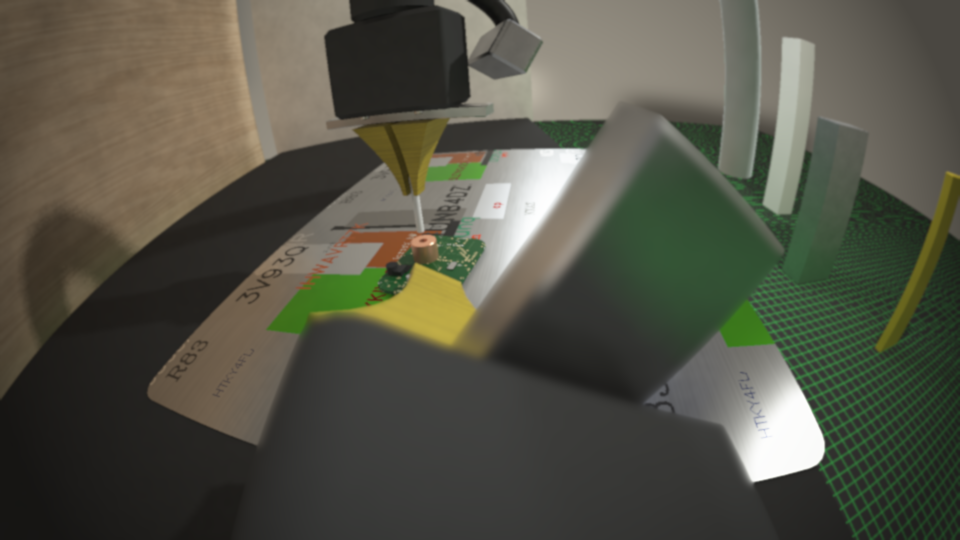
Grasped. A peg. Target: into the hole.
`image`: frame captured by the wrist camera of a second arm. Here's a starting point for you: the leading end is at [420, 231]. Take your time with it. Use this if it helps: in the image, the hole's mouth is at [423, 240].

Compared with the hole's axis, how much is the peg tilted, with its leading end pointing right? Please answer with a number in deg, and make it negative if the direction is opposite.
-1
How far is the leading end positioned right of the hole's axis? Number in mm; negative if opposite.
-1
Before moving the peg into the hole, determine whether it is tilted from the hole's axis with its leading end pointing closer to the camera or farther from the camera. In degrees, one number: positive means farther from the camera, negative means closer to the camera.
0
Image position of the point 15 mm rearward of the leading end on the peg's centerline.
[417, 210]
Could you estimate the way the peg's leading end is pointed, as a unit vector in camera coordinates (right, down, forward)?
[0.07, 0.85, 0.52]
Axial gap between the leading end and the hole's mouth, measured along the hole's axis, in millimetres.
7 mm
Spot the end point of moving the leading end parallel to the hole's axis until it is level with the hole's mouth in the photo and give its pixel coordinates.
[422, 240]
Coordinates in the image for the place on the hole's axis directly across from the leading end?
[421, 230]
